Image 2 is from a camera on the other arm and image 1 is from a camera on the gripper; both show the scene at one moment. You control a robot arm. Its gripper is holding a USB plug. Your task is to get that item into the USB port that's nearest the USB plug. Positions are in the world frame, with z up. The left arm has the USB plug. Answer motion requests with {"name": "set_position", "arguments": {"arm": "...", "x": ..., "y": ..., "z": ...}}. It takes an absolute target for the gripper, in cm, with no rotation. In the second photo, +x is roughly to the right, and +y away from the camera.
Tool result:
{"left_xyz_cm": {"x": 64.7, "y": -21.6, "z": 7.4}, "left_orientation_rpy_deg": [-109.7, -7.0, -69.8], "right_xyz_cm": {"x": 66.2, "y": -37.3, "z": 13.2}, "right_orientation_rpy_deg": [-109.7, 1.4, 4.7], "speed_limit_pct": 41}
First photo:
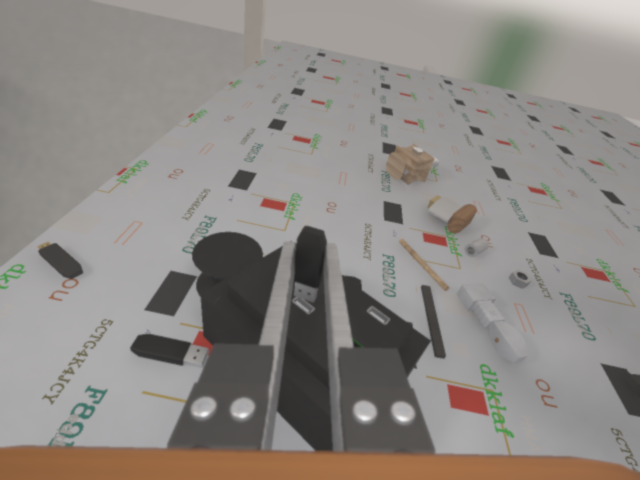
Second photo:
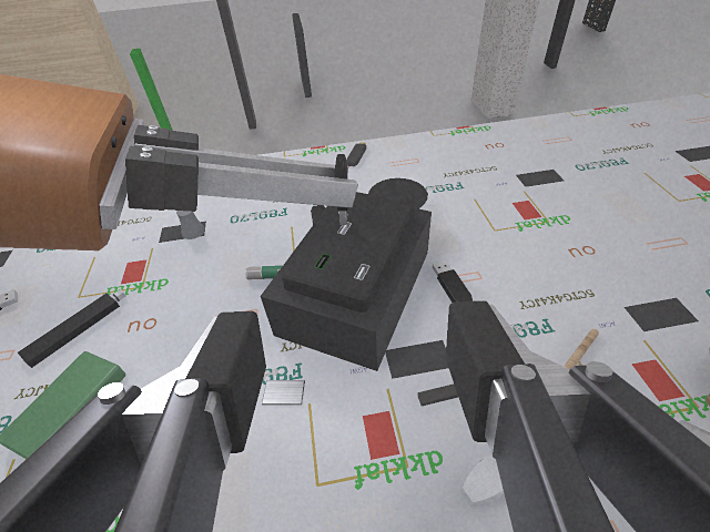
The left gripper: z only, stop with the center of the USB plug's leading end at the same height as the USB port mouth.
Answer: {"name": "set_position", "arguments": {"arm": "left", "x": 64.7, "y": -21.6, "z": 6.7}}

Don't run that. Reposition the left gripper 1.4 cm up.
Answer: {"name": "set_position", "arguments": {"arm": "left", "x": 64.7, "y": -21.6, "z": 8.8}}
